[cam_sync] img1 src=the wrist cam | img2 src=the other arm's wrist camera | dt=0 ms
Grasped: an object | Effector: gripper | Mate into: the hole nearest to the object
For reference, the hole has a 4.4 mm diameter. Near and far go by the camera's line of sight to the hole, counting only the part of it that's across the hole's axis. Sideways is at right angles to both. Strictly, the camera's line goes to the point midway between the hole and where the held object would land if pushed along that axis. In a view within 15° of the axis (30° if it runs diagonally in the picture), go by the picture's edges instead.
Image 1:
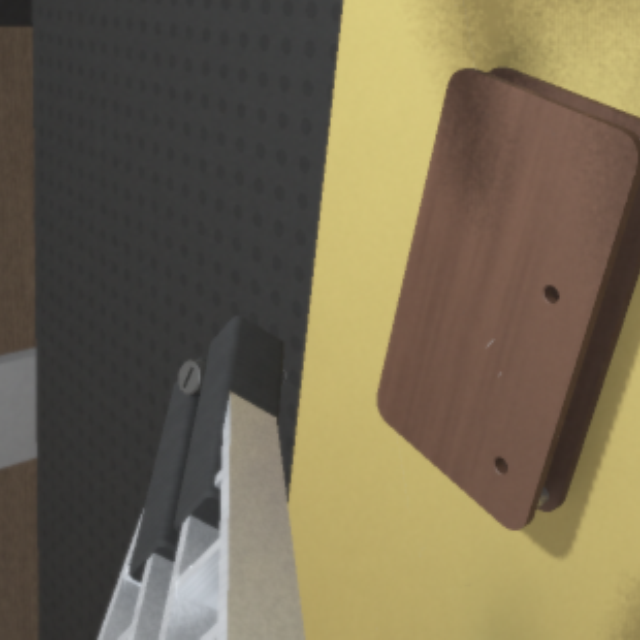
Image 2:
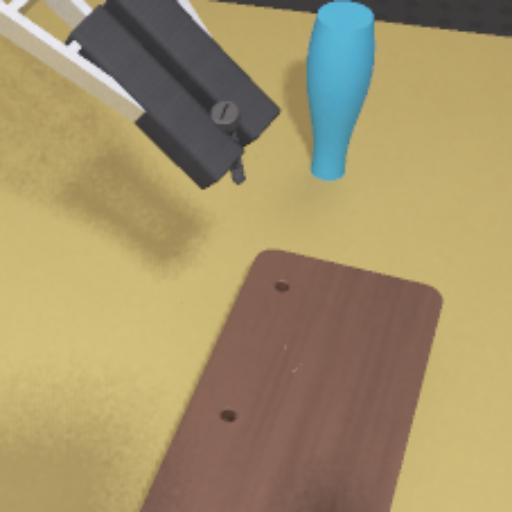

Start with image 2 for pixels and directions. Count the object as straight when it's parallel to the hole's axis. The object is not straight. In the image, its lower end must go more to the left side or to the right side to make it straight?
left
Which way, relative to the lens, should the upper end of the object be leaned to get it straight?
Away from the lens
